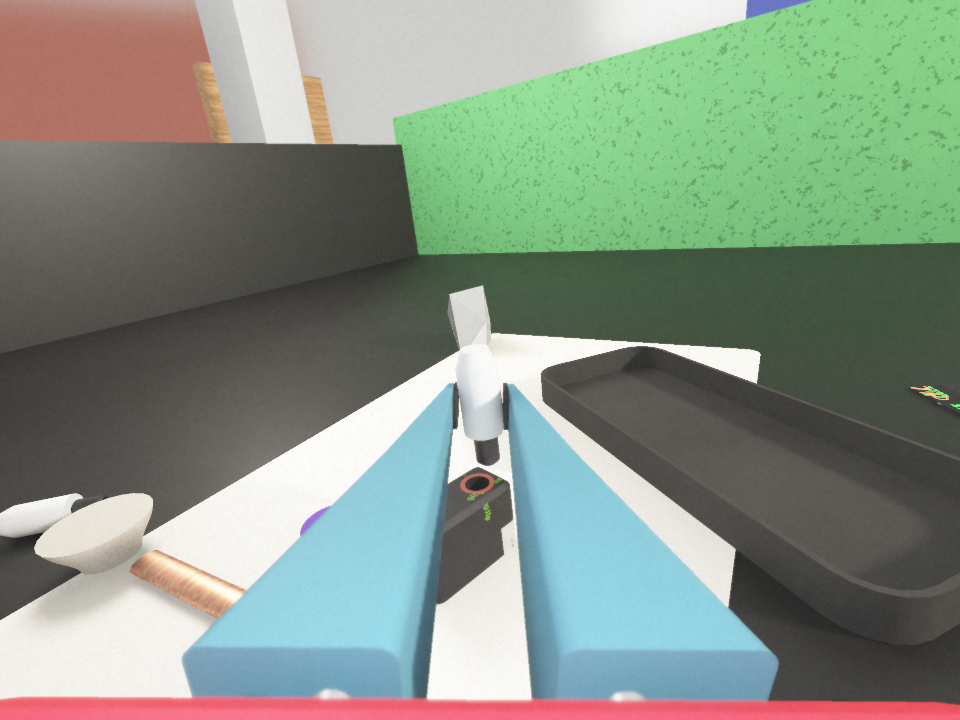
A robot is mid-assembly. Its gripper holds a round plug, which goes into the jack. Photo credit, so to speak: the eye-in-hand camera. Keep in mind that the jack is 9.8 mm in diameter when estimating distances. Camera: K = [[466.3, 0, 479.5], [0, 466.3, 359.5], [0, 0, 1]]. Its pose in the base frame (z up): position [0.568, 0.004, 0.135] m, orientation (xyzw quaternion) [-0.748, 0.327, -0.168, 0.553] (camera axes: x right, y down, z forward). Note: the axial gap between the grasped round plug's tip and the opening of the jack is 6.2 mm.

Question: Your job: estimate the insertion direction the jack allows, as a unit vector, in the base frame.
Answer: [0.00, 0.00, -1.00]
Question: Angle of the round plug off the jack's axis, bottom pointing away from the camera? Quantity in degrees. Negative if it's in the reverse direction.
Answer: 0
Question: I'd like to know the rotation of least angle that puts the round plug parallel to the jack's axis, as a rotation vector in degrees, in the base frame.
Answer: [0, 0, 0]
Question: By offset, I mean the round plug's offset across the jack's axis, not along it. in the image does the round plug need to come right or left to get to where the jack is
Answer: left
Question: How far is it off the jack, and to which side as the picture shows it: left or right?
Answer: 5.5 mm to the right
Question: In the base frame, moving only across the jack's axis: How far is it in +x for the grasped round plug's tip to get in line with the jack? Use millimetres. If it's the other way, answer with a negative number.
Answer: -7.3
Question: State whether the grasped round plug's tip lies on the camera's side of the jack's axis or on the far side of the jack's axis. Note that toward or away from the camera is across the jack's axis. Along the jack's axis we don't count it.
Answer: Far side
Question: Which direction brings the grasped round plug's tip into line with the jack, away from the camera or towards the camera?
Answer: Towards
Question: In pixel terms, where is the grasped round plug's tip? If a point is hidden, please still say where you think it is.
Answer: (488, 461)
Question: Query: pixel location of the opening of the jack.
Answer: (477, 483)
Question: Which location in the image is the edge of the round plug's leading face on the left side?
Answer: (480, 462)
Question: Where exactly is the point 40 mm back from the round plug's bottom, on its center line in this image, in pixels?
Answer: (476, 367)
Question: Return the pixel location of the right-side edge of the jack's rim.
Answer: (489, 481)
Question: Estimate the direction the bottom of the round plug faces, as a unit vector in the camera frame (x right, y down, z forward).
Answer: [0.12, 0.94, 0.33]
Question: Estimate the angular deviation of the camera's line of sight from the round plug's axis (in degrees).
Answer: 58°
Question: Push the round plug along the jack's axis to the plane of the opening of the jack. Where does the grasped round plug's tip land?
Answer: (490, 474)
